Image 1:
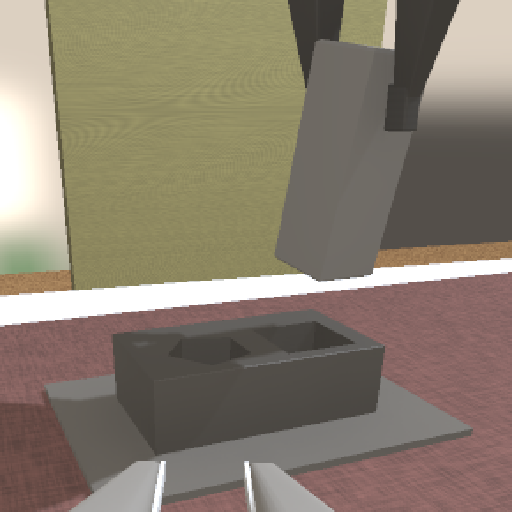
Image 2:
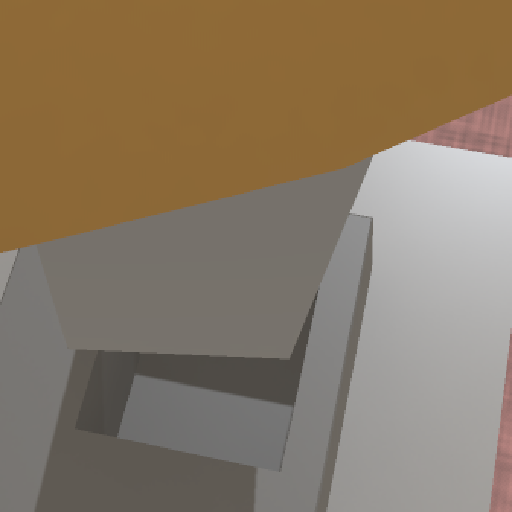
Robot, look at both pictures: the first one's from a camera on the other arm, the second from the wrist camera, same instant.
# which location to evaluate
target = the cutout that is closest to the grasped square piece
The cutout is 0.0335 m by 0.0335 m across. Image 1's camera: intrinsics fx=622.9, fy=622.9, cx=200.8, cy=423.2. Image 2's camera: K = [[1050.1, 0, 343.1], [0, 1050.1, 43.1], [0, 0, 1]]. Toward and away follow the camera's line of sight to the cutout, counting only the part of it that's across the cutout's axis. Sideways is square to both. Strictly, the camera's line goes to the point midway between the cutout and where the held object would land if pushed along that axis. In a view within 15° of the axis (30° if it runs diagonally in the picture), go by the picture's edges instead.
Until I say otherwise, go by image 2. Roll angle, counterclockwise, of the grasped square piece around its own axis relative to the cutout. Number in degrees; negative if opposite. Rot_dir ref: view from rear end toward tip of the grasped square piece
10.6
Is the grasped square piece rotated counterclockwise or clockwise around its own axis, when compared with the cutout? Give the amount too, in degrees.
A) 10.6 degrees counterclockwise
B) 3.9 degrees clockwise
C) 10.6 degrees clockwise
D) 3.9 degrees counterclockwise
A
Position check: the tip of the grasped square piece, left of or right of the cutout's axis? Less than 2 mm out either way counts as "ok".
Right
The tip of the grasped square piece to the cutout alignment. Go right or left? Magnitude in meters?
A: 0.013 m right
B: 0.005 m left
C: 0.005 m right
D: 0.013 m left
B
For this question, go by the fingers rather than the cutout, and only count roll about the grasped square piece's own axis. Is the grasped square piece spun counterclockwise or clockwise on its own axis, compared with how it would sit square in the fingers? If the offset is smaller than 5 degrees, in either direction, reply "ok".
ok
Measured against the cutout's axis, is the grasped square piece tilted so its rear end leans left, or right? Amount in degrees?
Right, 9.2 degrees
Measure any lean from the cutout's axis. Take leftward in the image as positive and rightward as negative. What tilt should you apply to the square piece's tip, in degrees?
-9.2°
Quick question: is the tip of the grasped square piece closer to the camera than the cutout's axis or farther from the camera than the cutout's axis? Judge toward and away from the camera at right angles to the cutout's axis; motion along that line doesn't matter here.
Farther
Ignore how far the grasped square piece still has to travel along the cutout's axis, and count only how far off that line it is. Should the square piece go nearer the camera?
Yes
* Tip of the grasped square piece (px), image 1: [322, 267]
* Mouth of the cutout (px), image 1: [302, 336]
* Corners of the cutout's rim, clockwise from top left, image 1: [251, 329], [315, 321], [357, 343], [288, 353]
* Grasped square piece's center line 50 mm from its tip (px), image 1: [352, 140]
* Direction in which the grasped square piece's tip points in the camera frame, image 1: [-0.12, 0.83, 0.55]
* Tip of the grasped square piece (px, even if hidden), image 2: [188, 251]
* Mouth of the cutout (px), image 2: [203, 343]
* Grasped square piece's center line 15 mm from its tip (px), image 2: [191, 212]
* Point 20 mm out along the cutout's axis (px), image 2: [185, 313]
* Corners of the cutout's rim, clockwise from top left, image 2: [134, 228], [324, 264], [280, 472], [74, 428]
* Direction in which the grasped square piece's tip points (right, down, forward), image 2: [-0.15, 0.50, 0.85]
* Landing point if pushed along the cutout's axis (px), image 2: [214, 304]
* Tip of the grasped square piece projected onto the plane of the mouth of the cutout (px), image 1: [316, 334]
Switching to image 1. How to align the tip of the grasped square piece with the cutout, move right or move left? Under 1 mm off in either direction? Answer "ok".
Left
